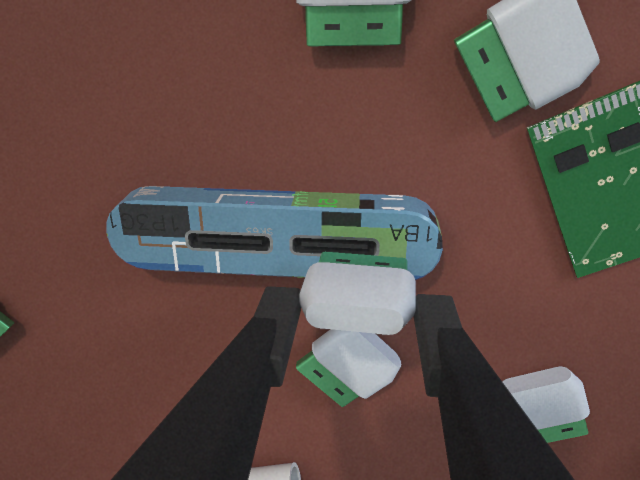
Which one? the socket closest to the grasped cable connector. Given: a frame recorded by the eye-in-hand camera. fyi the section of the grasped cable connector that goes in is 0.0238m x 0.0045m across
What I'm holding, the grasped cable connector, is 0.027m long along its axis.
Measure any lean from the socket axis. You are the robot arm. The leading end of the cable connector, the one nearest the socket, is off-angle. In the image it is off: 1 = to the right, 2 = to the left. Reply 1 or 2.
1
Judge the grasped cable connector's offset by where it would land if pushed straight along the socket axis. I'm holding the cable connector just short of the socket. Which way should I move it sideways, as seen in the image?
Left.
